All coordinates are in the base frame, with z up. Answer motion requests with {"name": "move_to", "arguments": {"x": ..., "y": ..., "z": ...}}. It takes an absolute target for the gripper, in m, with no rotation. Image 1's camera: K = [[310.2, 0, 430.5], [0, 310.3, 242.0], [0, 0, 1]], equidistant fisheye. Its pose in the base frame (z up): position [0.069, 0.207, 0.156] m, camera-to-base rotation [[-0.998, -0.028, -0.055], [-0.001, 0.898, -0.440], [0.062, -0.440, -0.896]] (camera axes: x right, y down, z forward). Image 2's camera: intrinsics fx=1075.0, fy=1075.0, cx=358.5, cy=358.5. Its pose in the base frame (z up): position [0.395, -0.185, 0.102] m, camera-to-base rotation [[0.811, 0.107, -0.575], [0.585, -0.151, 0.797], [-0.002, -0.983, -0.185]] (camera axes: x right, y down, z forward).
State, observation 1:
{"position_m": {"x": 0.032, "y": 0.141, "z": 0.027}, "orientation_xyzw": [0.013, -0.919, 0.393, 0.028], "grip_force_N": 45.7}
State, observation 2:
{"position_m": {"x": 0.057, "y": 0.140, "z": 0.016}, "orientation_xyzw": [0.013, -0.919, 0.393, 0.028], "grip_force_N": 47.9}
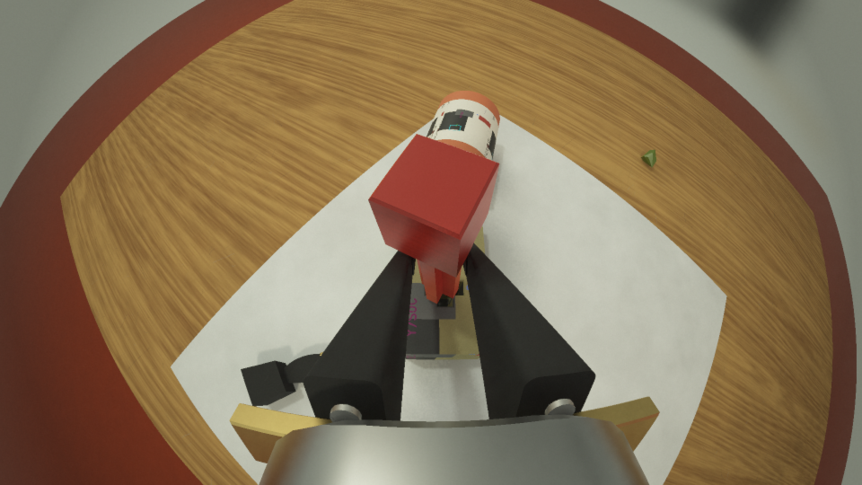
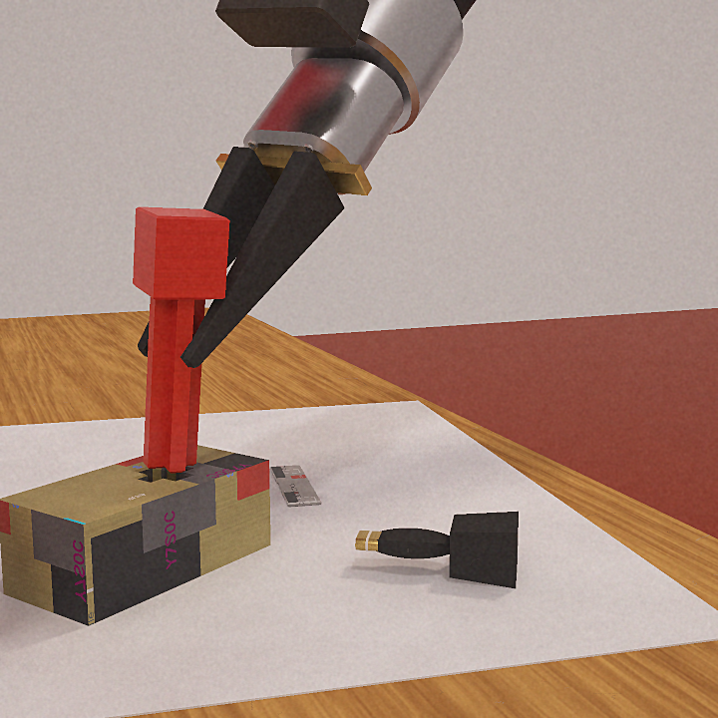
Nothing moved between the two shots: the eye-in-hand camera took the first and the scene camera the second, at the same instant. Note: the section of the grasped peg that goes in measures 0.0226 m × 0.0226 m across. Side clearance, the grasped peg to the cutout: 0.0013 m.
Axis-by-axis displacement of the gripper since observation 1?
{"x": 0.025, "y": -0.001, "z": -0.011}
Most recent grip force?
47.9 N
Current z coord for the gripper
0.016 m
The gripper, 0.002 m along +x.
{"name": "move_to", "arguments": {"x": 0.059, "y": 0.140, "z": 0.016}}
